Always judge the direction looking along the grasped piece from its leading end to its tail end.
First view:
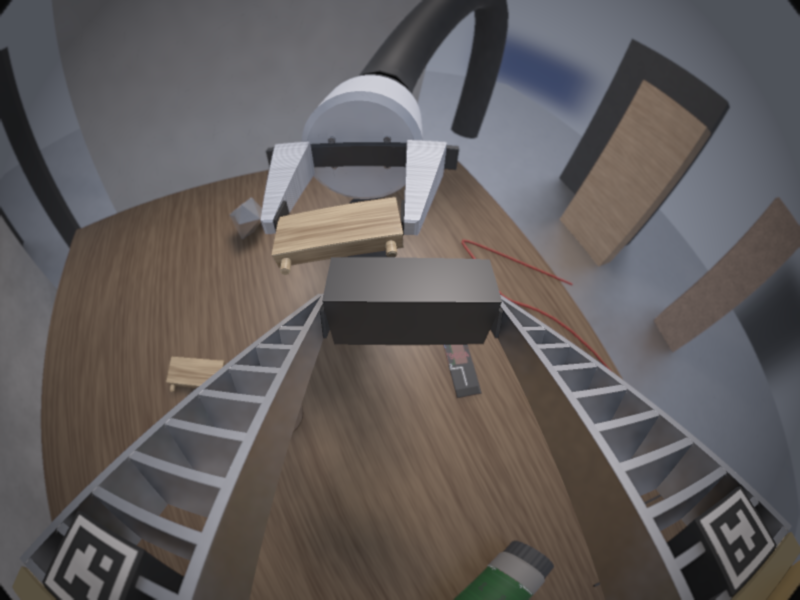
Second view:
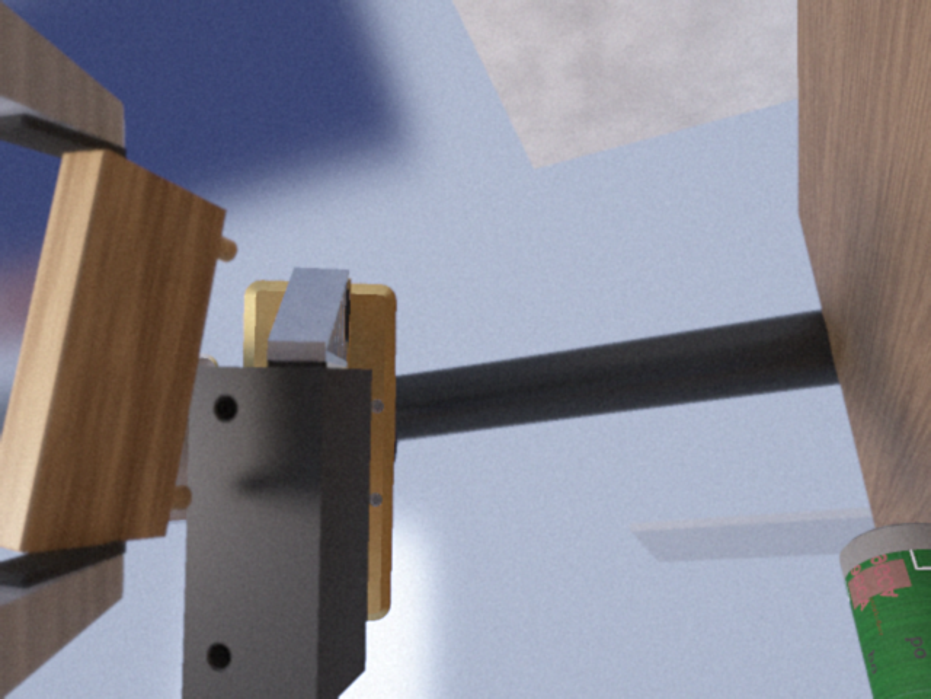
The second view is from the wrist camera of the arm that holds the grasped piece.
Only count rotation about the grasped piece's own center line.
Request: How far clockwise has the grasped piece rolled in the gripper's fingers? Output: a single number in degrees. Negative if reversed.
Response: -5
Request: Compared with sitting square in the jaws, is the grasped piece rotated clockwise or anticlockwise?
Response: anticlockwise
